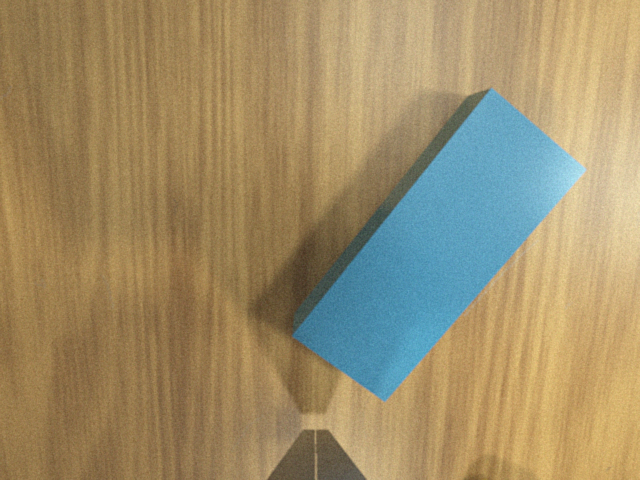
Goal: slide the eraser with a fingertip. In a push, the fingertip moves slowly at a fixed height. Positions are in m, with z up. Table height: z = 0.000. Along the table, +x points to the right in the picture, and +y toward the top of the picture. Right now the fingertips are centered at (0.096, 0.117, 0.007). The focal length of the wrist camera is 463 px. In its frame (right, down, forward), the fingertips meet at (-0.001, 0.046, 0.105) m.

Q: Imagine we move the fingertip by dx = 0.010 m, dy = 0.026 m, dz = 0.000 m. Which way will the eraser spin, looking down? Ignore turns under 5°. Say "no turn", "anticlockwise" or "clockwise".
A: no turn
